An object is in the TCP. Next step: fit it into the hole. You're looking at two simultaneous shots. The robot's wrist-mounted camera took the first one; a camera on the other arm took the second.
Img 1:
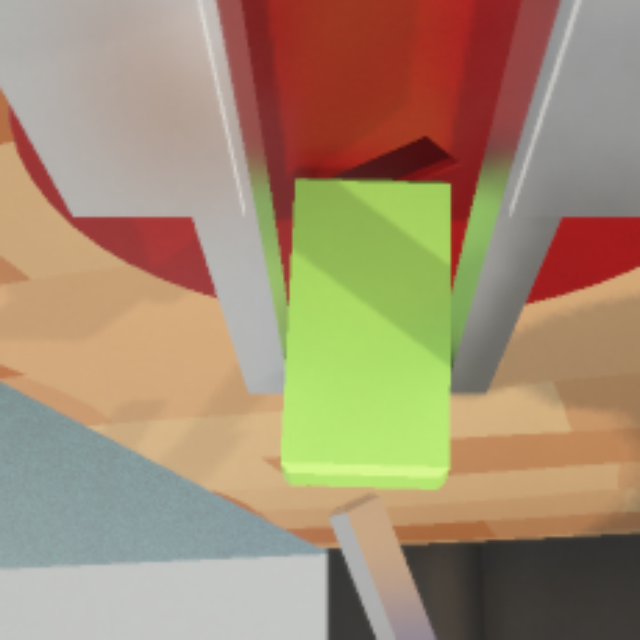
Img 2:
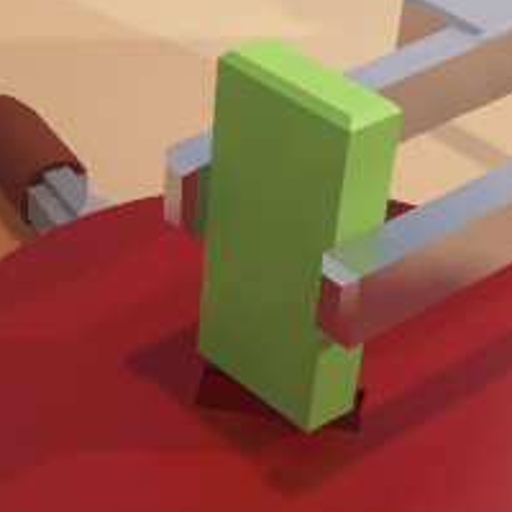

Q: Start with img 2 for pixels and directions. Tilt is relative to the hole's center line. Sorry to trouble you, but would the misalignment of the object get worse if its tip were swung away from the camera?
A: No

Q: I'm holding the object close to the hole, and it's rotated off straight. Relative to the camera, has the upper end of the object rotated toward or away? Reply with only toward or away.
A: away

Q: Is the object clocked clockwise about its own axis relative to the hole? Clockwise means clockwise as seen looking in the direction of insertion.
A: Yes

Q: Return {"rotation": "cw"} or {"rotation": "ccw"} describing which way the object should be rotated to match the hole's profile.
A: {"rotation": "ccw"}
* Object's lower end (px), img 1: [372, 191]
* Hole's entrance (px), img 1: [378, 178]
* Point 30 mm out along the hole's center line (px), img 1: [380, 363]
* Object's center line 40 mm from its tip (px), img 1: [365, 438]
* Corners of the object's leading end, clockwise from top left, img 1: [303, 177], [442, 181], [438, 204], [305, 200]
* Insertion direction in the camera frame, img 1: [0.00, -0.97, 0.23]
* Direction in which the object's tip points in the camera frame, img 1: [0.03, -0.96, 0.27]
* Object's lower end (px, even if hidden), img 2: [272, 385]
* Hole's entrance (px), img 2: [279, 396]
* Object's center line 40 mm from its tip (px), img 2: [303, 124]
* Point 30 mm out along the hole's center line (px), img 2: [299, 217]
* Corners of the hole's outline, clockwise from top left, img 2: [204, 364], [364, 390], [356, 430], [192, 403]
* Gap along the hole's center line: 1.8 mm
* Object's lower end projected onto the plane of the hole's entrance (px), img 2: [271, 395]
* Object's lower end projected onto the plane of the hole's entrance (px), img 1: [372, 180]

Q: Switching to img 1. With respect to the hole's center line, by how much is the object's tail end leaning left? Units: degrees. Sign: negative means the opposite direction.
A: 2

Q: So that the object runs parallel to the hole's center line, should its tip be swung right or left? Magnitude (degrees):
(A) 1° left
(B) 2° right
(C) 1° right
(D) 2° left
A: D
